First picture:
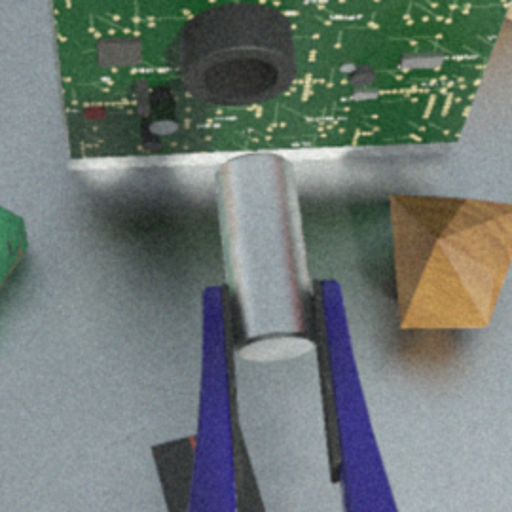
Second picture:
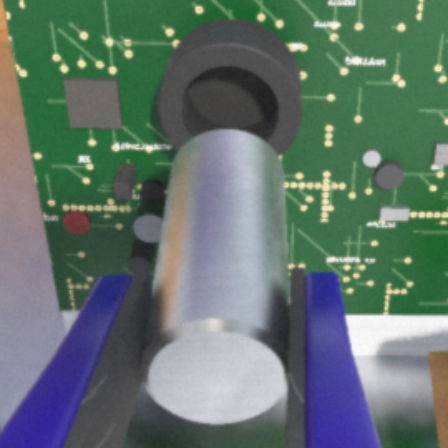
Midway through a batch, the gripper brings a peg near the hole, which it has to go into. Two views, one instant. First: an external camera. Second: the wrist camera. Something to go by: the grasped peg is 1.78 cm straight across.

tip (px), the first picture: (253, 167)
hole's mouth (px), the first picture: (239, 78)
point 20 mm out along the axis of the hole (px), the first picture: (246, 155)
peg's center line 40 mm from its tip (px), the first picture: (274, 336)
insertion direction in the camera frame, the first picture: [-0.06, -0.91, 0.41]
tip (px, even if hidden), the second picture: (228, 174)
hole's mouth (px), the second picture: (229, 111)
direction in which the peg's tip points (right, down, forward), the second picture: [-0.06, -0.60, 0.80]
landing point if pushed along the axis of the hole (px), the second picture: (237, 106)
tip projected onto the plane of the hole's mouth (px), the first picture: (245, 76)
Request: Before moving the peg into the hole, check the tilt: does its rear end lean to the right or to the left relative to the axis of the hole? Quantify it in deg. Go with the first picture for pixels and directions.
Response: right, 2°
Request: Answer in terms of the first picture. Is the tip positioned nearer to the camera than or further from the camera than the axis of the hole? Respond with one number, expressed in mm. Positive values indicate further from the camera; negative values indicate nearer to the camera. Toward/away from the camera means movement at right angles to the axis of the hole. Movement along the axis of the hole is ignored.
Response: -0.9
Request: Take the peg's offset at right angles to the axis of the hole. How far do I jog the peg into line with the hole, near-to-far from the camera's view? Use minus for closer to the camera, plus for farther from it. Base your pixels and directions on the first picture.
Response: +0.9 mm
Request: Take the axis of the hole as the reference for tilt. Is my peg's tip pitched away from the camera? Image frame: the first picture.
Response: No.
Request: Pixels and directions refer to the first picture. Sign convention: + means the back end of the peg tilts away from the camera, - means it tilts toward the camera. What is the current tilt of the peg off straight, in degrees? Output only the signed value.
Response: +3
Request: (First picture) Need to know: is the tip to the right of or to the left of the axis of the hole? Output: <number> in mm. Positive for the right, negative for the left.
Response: 1.4
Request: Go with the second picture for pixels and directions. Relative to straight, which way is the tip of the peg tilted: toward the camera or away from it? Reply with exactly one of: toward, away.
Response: toward
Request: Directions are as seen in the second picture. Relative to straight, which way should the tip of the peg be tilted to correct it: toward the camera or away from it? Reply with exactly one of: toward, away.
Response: away
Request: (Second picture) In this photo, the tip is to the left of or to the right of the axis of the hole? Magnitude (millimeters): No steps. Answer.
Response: right, 1.2 mm
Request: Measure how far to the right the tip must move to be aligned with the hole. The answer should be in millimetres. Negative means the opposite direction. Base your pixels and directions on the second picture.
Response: -1.2
